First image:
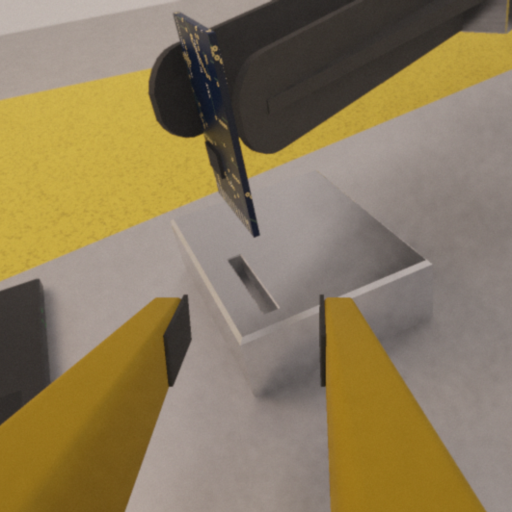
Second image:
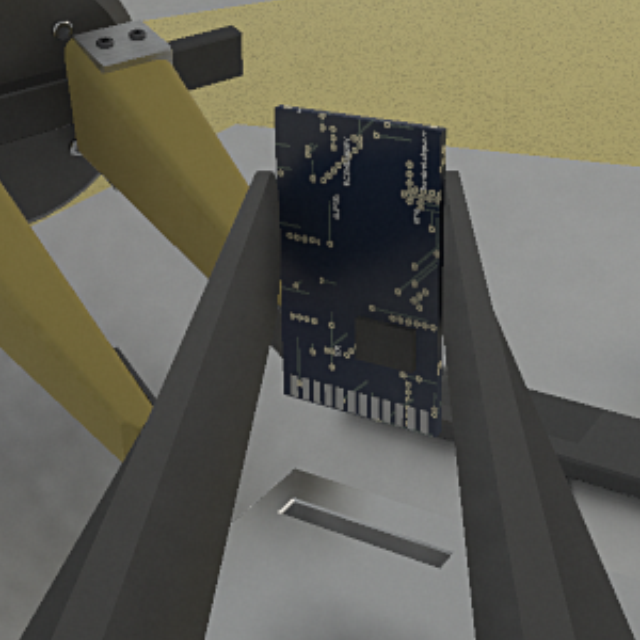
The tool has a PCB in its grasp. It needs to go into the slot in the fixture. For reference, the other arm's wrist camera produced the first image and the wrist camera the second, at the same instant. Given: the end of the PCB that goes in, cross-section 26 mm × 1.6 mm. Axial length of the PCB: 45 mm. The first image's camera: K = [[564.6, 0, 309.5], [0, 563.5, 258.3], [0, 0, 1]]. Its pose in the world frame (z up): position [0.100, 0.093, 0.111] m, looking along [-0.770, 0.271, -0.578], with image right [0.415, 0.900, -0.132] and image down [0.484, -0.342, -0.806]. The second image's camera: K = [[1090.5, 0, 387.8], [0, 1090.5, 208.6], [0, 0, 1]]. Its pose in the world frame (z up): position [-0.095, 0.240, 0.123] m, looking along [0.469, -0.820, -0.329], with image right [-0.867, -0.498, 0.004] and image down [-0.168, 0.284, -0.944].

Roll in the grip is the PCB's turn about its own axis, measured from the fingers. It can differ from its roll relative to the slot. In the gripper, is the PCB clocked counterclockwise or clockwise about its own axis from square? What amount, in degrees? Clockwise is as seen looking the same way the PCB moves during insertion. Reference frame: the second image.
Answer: Clockwise, 29 degrees
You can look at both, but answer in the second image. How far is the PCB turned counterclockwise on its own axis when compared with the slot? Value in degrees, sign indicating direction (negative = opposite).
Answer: 0
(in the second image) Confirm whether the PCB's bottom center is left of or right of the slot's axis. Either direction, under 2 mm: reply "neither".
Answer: neither
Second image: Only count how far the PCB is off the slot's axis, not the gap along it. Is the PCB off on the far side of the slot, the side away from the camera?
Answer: No
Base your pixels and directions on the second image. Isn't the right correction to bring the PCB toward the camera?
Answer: No
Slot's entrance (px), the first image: (251, 281)
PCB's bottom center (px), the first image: (238, 213)
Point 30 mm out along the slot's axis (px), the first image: (227, 183)
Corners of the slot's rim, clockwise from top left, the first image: (227, 259), (240, 254), (278, 307), (264, 313)
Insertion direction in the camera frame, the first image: [0.13, 0.81, 0.58]
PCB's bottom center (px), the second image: (360, 414)
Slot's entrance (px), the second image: (363, 531)
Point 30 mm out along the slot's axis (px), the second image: (362, 358)
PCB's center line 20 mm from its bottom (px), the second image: (358, 290)
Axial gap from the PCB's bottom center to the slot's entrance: 21.2 mm
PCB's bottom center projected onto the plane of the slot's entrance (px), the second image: (360, 534)
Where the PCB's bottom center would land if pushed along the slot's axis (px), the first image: (254, 280)
